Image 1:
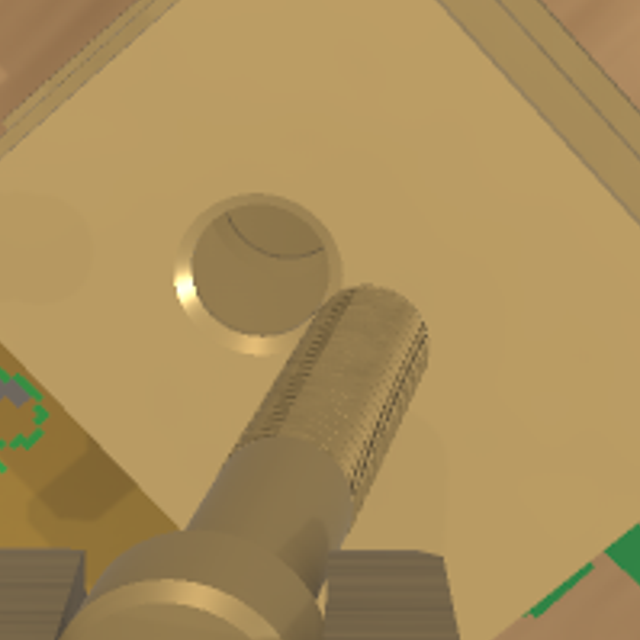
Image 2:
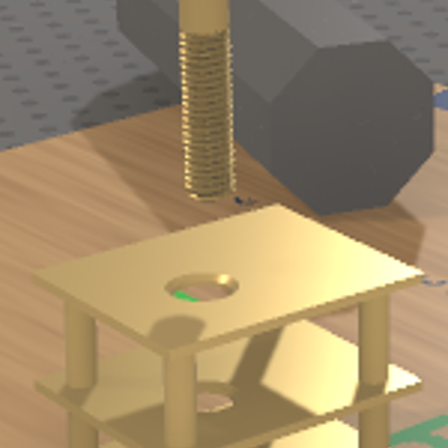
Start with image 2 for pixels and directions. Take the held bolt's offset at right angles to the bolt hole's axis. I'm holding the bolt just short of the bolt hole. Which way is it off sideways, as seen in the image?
Right.

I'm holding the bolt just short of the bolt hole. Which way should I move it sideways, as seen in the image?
Left.

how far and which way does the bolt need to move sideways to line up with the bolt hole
1 mm left

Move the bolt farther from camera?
No

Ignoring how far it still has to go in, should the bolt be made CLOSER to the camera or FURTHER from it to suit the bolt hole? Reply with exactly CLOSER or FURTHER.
CLOSER

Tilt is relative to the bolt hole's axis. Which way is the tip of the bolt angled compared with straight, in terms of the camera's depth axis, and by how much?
Away from the camera, 5°
